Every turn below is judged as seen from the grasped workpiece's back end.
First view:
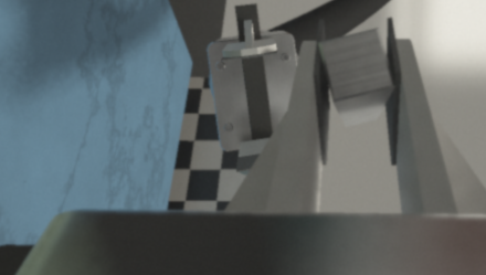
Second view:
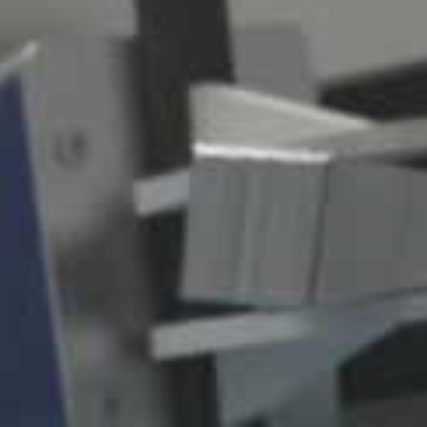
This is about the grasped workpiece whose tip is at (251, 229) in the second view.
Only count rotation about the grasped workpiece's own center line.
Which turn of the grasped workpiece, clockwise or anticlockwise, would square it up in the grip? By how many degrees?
Clockwise, 13°
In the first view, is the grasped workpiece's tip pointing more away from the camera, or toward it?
Away
